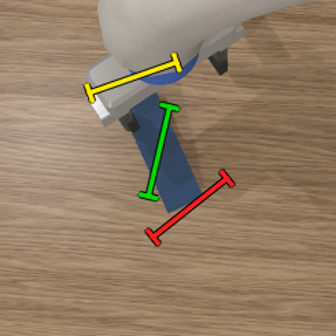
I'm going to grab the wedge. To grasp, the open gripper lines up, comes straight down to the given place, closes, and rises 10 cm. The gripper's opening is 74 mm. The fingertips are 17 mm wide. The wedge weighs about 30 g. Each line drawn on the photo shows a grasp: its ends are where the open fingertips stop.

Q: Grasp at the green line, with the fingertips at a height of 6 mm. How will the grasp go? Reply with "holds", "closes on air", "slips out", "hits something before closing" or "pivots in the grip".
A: hits something before closing
